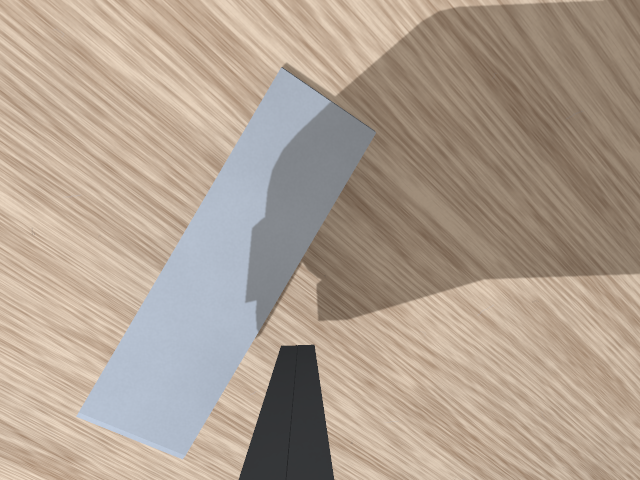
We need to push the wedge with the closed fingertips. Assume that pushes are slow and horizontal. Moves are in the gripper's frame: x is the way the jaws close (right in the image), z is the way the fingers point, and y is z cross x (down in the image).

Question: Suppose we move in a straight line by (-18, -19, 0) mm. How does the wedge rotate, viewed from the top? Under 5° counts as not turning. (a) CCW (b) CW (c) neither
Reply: a
